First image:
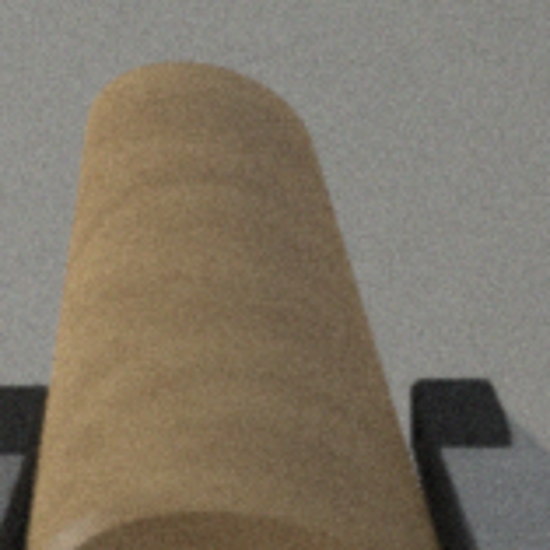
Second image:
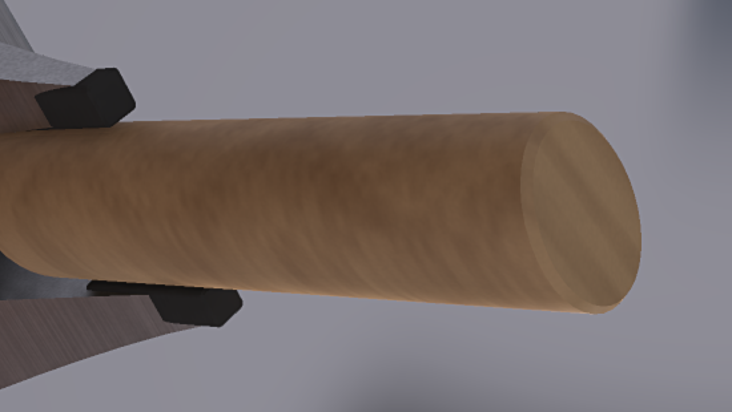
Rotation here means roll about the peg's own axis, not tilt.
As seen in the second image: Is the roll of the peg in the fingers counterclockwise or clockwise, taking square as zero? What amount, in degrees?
20° counterclockwise

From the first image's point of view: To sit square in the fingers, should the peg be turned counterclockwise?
Yes

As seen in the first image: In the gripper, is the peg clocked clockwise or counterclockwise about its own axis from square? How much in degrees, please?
20° clockwise

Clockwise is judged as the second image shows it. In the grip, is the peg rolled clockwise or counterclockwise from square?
Counterclockwise
